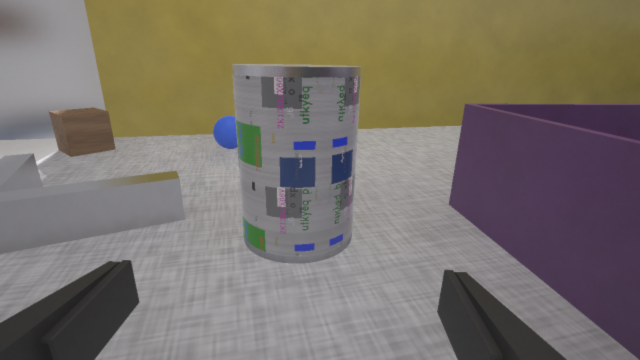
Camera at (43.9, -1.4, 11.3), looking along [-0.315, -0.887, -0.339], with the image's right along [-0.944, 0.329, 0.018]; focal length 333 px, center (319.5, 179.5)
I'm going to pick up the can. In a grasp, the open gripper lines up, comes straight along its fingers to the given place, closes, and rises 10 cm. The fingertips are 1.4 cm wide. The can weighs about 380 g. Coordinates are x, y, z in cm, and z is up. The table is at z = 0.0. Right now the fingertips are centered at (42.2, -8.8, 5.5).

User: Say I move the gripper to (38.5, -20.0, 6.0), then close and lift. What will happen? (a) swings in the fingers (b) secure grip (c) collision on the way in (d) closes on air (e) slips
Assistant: b

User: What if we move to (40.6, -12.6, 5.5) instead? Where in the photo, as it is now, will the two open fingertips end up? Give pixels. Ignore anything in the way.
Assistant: (197, 215) and (411, 221)

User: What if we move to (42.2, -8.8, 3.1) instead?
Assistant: (150, 348) and (428, 358)

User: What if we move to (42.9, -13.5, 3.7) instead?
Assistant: (143, 251) and (344, 257)
